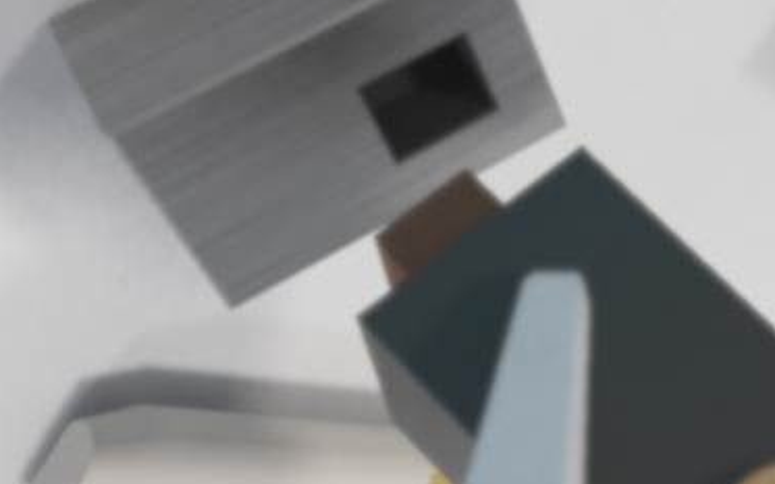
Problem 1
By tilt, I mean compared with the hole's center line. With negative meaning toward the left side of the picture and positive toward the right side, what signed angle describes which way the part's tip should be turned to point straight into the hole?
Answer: +11°

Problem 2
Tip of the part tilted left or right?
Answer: Left

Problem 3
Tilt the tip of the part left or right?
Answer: Right

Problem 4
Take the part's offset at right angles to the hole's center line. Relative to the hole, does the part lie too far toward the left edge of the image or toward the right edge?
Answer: It lies too far toward the left edge.

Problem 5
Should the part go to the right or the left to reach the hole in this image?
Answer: The right

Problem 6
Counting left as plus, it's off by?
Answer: 6.3 mm

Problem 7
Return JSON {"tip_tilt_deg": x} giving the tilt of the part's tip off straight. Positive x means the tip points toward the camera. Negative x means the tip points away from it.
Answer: {"tip_tilt_deg": 16}

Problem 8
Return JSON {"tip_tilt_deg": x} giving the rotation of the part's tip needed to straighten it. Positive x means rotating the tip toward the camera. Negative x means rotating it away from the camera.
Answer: {"tip_tilt_deg": -16}

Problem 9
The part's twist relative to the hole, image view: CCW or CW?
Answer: CW

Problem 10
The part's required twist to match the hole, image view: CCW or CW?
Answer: CCW

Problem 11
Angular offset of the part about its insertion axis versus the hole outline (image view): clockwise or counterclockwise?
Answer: clockwise
